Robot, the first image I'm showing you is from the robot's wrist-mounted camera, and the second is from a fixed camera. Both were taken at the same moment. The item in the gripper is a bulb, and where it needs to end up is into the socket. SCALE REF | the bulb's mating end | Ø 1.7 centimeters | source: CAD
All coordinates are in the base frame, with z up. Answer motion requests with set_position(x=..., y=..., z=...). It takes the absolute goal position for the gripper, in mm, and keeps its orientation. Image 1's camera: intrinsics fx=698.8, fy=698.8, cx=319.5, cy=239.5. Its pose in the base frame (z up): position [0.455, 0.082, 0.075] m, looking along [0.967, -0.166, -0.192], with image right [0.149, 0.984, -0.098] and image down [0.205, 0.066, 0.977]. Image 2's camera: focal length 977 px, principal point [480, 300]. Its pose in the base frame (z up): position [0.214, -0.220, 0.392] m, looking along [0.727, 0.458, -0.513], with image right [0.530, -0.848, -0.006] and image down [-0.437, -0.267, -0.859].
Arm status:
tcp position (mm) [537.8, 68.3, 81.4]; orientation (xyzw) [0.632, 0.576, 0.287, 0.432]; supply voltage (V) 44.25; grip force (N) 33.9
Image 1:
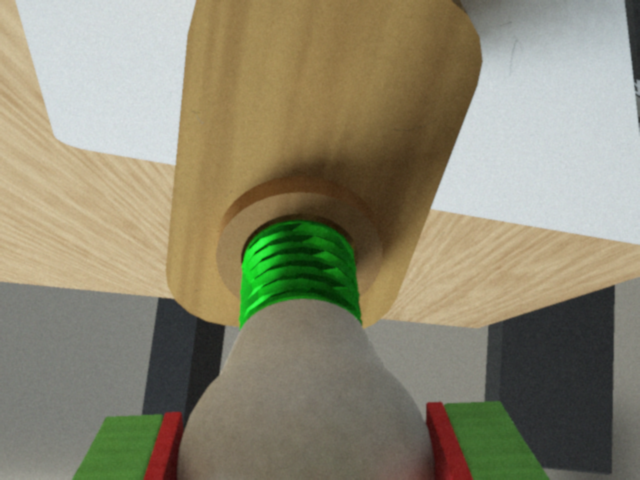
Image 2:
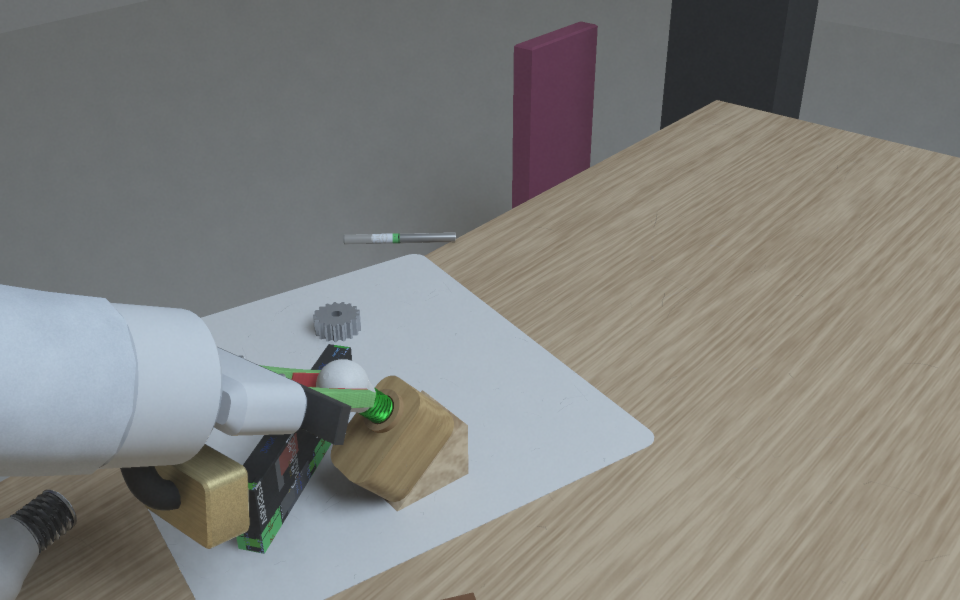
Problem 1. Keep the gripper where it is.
set_position(x=537.8, y=68.3, z=81.4)

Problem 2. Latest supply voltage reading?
44.25 V
